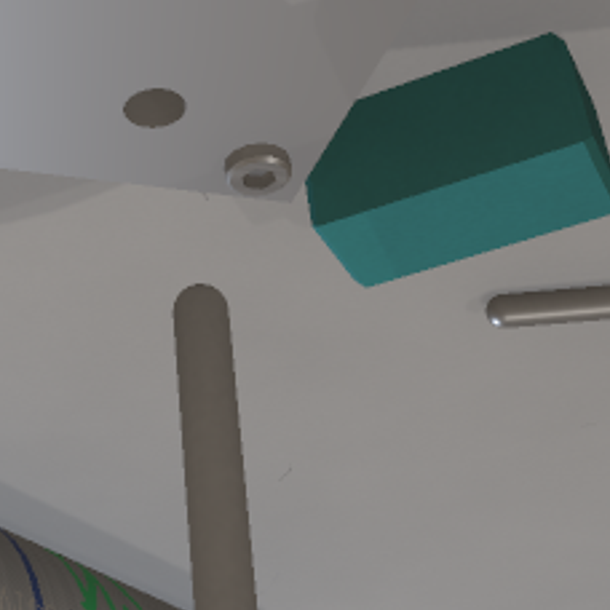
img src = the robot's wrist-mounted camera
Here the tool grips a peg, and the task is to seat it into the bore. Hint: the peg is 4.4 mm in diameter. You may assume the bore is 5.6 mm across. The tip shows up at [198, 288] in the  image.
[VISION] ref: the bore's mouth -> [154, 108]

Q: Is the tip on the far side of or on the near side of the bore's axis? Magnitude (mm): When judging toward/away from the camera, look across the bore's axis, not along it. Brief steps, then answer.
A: Tip at [198, 288], bore at [154, 108]
Gap along the axis ≈ 20.2 mm
Pushed straight in, it lands at [179, 93]
Its miss has a component of 12.7 px to the near side
Scale that way ≈ 7.06 px/mm
Offset = 12.7 / 7.06 = 1.8 mm
=> near side, 1.8 mm
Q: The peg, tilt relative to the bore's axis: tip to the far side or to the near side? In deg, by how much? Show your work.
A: Tip at [198, 288]
20 mm back along its center line: [218, 523]
If it were straight, that would be at [222, 522]
The difference has a component of 0.6 px to the far side
At about 5.59 px/mm, that's 0.6 / 5.59 = 0.1 mm
Its rear end leans asin(0.1 / 20) = 0° that way
=> 0°
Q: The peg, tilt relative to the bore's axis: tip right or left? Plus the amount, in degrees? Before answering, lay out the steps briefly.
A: Tip at [198, 288]
20 mm back along its center line: [218, 523]
If it were straight, that would be at [222, 522]
The difference has a component of 3.6 px left
At about 13.81 px/mm, that's 3.6 / 13.81 = 0.3 mm
Its rear end leans asin(0.3 / 20) = 1° that way, so its tip points right
=> right, 1°
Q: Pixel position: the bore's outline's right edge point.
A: [186, 105]
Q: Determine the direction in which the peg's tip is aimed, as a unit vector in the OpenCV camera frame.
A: [-0.02, -0.81, 0.59]
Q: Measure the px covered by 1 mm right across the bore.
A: 11.3
